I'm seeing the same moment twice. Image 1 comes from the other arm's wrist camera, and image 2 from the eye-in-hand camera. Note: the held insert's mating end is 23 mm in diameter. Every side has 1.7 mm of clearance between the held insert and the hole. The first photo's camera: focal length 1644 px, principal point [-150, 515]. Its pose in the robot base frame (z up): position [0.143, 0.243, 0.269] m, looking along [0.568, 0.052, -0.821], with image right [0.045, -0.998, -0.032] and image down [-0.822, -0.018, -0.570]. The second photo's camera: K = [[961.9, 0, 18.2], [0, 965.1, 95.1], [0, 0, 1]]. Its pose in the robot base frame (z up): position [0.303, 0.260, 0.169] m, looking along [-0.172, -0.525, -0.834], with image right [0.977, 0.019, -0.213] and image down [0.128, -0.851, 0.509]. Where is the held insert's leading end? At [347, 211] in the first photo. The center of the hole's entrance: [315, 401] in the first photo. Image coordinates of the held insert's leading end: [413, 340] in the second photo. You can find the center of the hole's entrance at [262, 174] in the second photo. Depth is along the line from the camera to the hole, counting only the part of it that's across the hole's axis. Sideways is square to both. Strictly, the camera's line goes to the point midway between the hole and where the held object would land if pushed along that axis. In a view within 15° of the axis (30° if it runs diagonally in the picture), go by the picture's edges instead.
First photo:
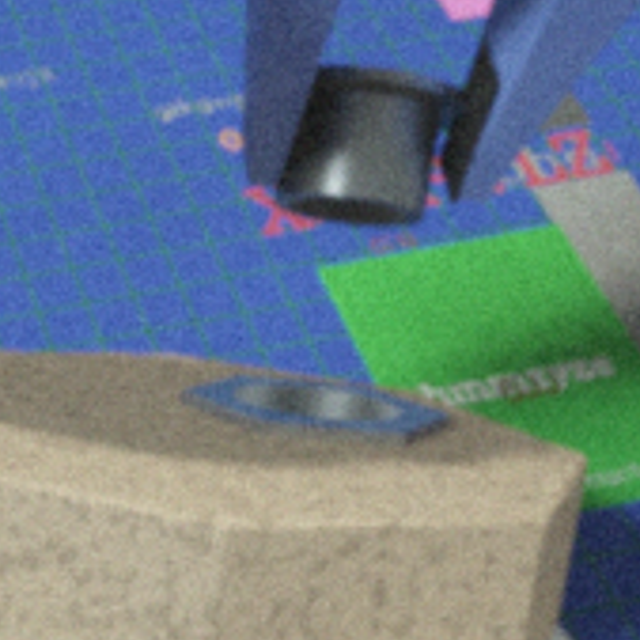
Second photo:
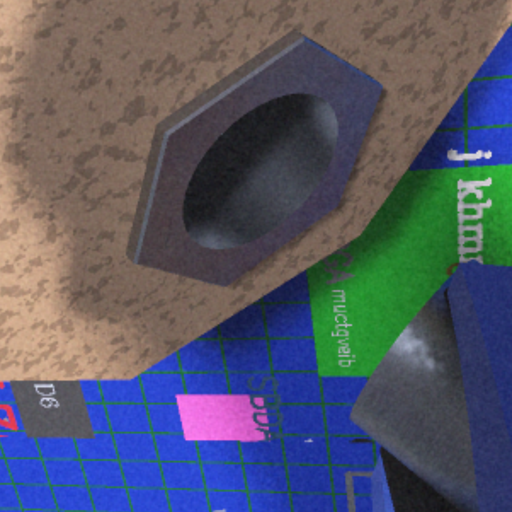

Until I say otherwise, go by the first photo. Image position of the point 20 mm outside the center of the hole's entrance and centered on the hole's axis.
[333, 279]

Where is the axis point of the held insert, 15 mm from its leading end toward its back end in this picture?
[364, 116]

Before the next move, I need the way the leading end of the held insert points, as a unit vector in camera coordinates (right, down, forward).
[-0.17, 0.99, 0.02]

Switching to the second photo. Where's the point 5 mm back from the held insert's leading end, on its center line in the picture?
[453, 370]

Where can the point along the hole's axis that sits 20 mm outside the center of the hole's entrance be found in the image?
[364, 269]

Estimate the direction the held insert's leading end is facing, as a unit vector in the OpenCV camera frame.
[-0.66, -0.52, 0.53]

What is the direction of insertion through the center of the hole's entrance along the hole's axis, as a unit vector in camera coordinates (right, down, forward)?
[-0.45, -0.53, 0.72]

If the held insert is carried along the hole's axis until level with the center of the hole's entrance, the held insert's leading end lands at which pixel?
[243, 179]

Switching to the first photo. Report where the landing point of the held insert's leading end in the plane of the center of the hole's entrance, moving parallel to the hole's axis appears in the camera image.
[318, 405]

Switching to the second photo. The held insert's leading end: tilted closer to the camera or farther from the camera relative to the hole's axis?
Closer

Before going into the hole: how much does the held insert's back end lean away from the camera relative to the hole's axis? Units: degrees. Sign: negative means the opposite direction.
14

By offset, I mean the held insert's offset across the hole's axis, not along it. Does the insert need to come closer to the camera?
No.

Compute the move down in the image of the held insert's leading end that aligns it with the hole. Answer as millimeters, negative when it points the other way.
-2.2

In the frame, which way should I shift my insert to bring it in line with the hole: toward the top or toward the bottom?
top

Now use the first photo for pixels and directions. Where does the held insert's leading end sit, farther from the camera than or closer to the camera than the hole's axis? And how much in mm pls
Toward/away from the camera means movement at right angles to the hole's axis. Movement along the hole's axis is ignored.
Closer, 3.2 mm

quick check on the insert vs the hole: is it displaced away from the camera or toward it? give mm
toward the camera, 3.2 mm
